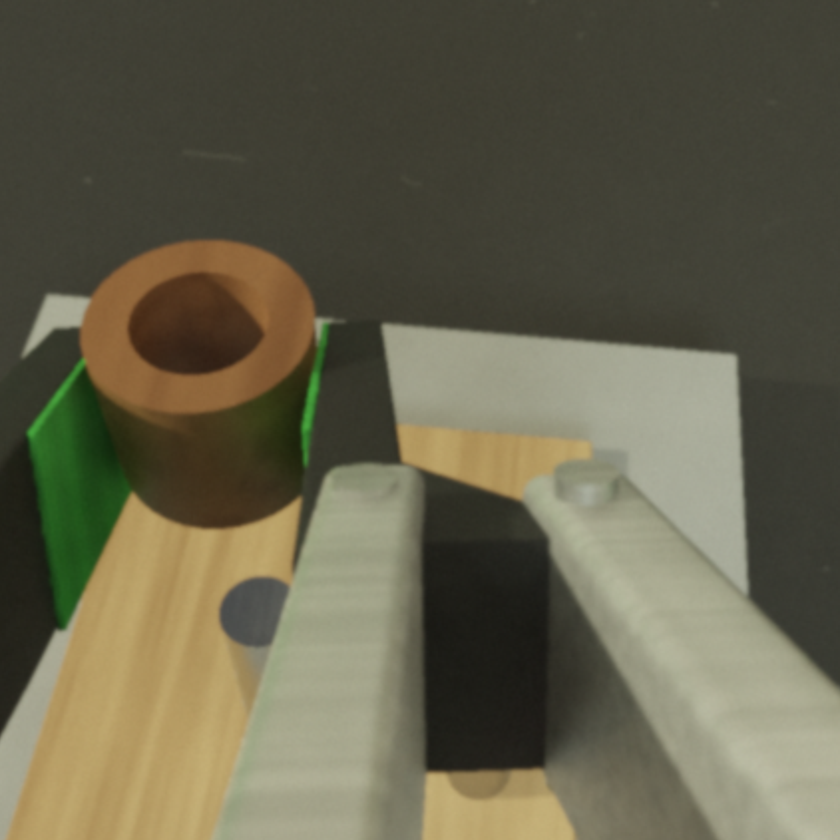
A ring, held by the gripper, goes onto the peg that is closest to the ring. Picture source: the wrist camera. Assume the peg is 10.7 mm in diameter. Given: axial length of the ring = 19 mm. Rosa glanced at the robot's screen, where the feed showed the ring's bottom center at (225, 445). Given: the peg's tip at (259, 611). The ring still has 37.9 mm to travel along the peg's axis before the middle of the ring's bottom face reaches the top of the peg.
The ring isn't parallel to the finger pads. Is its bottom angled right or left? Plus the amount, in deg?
0 degrees

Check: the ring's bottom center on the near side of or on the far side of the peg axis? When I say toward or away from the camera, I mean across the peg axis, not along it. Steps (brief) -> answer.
Bottom at (225, 445), peg at (259, 611)
Gap along the axis ≈ 37.9 mm
Pushed straight on, it lands at (263, 616)
Its miss has a component of 6.1 px to the near side
Scale that way ≈ 6.62 px/mm
Offset = 6.1 / 6.62 = 0.9 mm
Final answer: Near side
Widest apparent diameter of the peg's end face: 82 px
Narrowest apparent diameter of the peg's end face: 70 px
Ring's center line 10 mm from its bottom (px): (212, 385)
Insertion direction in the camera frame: [-0.02, 0.59, 0.81]
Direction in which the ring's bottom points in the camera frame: [-0.03, 0.59, 0.81]
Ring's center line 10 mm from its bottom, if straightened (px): (211, 385)
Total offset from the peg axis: 1.0 mm
